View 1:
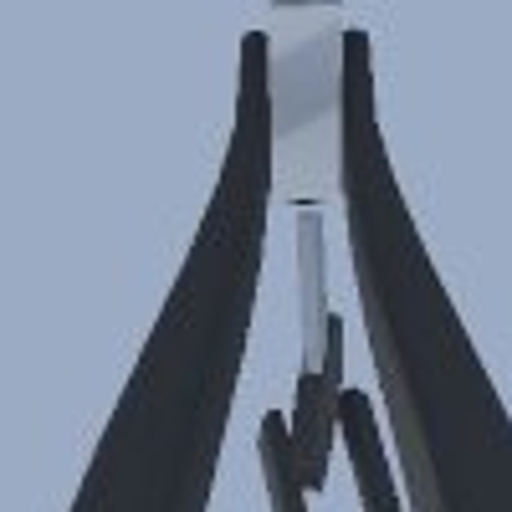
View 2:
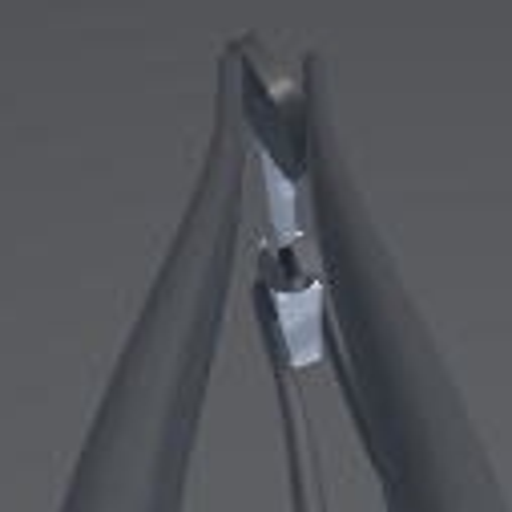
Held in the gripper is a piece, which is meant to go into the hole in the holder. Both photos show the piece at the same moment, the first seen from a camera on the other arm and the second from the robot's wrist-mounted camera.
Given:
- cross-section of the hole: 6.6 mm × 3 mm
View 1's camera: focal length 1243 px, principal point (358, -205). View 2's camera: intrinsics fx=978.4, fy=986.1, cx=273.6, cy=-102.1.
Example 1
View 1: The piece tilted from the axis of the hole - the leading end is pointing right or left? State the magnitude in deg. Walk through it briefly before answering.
Leading end at (307, 216)
50 mm back along its center line: (320, 439)
If it were straight, that would be at (308, 445)
The difference has a component of 11.9 px right
At about 6.7 px/mm, that's 11.9 / 6.7 = 1.8 mm
Its rear end leans asin(1.8 / 50) = 2° that way, so its leading end points left
Answer: Left, 2°
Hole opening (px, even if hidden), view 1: (306, 165)
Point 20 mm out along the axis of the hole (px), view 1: (306, 271)
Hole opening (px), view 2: (289, 263)
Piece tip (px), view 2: (287, 237)
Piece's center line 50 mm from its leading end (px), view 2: (264, 67)
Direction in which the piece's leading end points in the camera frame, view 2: [0.08, 0.74, 0.67]
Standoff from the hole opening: 9.5 mm
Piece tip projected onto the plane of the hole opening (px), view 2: (288, 262)
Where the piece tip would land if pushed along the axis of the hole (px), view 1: (307, 164)
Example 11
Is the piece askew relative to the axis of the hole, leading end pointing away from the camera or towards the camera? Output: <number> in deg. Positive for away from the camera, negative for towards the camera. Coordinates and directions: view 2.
0
